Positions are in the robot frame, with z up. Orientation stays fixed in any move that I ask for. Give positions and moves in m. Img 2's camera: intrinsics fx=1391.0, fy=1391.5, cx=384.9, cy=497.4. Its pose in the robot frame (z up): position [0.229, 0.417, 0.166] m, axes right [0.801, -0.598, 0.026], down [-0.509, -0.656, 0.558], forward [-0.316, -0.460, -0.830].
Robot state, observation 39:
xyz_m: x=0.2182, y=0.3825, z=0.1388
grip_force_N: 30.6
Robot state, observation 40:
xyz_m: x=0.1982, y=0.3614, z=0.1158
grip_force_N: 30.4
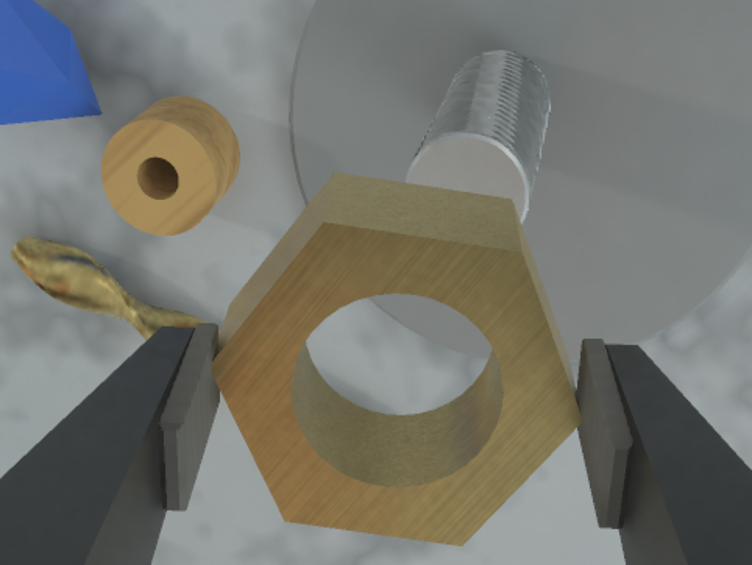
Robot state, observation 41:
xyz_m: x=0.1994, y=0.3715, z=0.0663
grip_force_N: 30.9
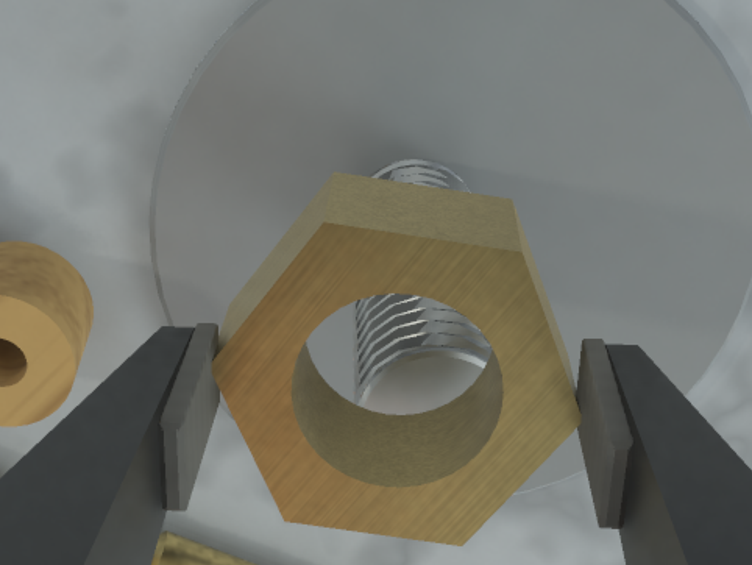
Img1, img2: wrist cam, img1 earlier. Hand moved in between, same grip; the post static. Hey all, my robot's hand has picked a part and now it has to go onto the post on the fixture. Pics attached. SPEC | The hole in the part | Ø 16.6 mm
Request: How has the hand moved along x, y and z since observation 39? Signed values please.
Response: x=-0.0188, y=-0.0110, z=-0.0725
